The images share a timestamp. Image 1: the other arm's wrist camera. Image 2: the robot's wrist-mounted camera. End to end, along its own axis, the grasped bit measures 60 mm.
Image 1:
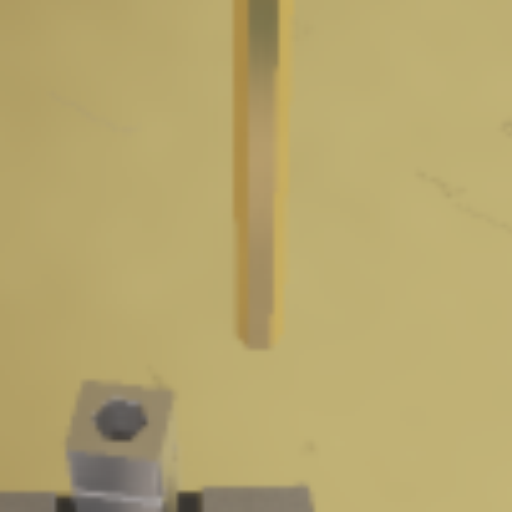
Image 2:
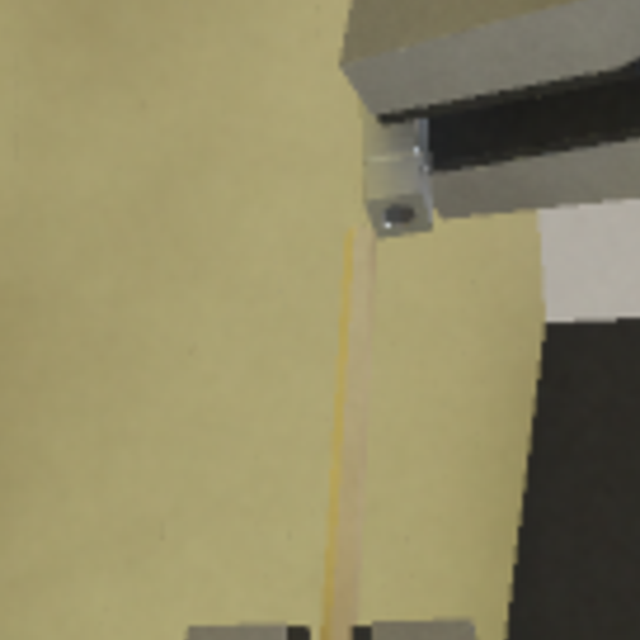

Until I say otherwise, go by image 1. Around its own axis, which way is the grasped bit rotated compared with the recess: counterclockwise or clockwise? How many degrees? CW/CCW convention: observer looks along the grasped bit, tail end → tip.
Hard to tell from this view: probably between 17° clockwise and 15° counterclockwise. A closer look or another angle would help.
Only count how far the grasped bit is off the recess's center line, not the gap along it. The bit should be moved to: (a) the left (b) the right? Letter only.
a
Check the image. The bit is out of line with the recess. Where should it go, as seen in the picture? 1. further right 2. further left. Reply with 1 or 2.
2
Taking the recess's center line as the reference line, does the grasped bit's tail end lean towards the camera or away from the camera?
Away
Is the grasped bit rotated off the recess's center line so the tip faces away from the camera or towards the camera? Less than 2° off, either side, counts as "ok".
Towards
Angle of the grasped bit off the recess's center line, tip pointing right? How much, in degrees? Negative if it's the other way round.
-1
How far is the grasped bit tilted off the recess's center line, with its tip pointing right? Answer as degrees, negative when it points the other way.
-1
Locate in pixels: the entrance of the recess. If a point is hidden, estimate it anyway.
[120, 419]
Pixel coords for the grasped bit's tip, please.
[259, 335]
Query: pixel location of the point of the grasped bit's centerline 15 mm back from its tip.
[261, 172]
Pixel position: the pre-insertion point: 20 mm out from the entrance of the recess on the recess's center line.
[97, 235]
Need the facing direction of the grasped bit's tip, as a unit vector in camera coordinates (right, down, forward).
[0.04, 0.68, 0.74]
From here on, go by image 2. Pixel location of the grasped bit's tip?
[361, 233]
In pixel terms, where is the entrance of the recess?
[398, 216]
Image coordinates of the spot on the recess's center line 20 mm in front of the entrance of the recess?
[404, 371]
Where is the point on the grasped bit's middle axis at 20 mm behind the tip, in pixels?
[352, 403]
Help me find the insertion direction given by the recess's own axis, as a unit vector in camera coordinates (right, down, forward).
[-0.02, -0.89, 0.45]
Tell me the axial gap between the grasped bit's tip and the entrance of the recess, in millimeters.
9.2
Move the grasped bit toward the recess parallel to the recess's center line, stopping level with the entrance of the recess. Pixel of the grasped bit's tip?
[359, 161]
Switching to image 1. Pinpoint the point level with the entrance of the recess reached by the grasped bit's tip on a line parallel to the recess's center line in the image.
[260, 414]
